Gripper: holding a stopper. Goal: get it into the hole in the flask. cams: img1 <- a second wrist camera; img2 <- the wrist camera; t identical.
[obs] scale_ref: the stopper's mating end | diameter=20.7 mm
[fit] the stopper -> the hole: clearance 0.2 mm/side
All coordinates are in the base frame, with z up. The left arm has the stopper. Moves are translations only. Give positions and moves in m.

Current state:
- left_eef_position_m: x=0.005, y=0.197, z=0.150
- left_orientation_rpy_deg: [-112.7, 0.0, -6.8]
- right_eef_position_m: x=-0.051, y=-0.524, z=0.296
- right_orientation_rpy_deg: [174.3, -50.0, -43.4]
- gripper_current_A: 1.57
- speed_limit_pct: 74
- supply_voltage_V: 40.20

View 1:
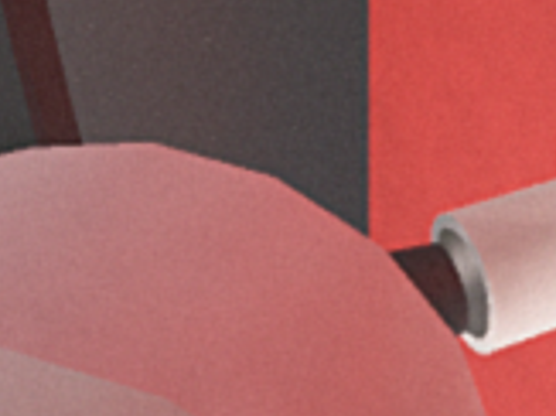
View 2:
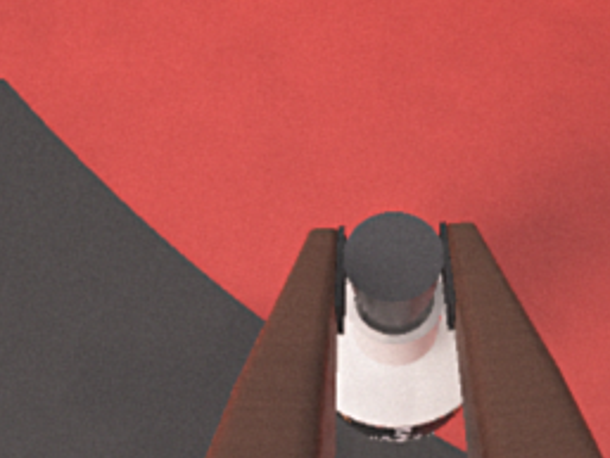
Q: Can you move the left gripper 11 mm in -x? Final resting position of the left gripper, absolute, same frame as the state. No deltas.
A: x=-0.006, y=0.197, z=0.150
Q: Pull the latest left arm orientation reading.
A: [-112.7, 0.0, -6.8]
